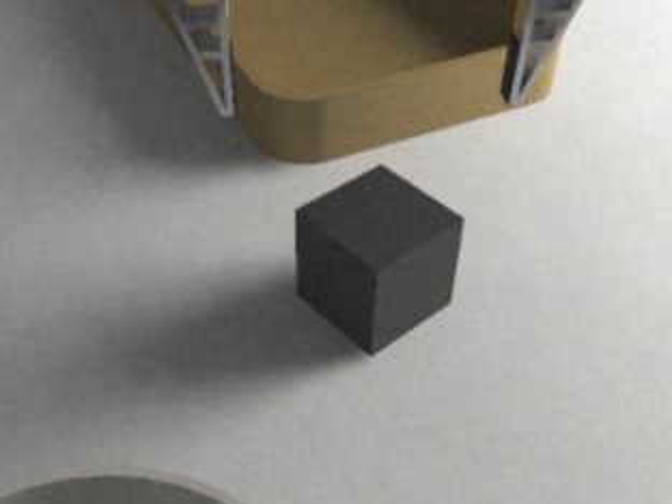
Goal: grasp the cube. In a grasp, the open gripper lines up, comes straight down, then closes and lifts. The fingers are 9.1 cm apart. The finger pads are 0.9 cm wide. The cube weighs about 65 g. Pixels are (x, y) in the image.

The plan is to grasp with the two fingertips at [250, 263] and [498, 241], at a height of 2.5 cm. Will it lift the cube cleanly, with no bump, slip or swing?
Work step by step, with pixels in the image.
Way in: clear.
The fingers overlap it by 1.7 cm from their tips.
Width at the pads: 5.3 cm
Once gripped, the pads press on it about 20° from head-on.
Weight: about 65 g
Center of mass: [376, 258], 0.1 cm horizontally from the middle of where it's gripped
The pads can hold that.
Answer: Yes
